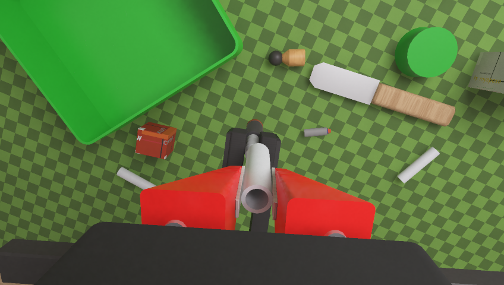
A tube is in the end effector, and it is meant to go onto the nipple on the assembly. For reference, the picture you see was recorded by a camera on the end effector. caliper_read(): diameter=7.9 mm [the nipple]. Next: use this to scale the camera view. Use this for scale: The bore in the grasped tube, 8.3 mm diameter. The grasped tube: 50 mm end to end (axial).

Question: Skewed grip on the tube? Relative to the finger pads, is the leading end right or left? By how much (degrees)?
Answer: 1 degree left
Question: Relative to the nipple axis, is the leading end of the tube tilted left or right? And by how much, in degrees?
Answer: 1 degree left
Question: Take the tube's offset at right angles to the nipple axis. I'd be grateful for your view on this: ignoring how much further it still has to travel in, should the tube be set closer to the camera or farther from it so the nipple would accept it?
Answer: farther
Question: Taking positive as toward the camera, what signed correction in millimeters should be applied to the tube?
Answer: -1.7 mm
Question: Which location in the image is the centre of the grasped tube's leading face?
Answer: (258,153)
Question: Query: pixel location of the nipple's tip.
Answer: (251,155)
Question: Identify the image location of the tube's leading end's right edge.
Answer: (269,154)
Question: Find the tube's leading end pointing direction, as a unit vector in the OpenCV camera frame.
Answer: [0.03, -0.29, 0.96]
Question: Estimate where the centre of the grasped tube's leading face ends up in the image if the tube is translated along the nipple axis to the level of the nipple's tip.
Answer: (258,152)
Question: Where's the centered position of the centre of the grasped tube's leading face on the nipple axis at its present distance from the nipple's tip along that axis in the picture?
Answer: (250,155)
